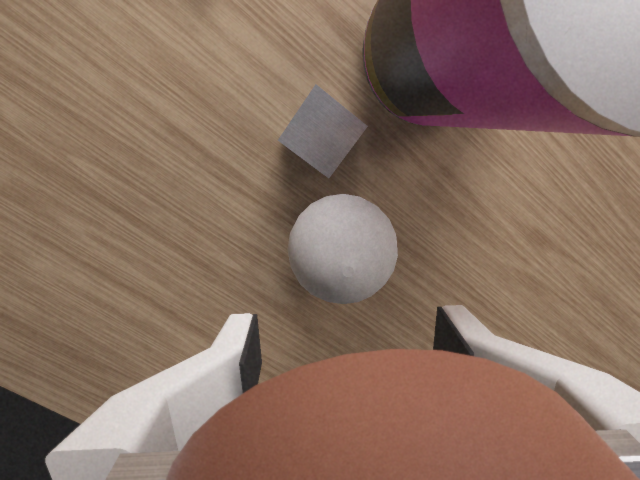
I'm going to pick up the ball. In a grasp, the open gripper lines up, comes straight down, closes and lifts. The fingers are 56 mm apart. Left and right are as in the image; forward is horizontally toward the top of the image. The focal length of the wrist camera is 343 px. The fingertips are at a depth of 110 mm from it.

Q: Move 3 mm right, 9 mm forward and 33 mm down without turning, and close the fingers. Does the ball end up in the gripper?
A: No.

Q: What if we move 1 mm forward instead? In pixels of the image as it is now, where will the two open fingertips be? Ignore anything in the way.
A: (259, 336) and (434, 329)

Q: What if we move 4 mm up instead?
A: (258, 345) and (438, 338)
